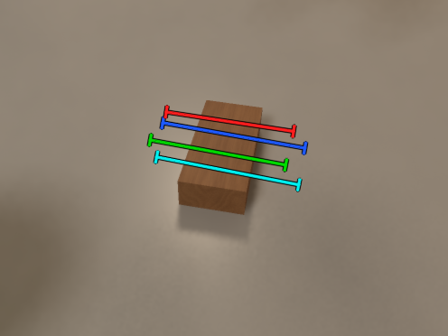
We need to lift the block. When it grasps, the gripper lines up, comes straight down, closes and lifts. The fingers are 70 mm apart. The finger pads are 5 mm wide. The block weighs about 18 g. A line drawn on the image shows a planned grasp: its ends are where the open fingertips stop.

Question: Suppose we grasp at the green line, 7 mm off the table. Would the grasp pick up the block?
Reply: Yes.
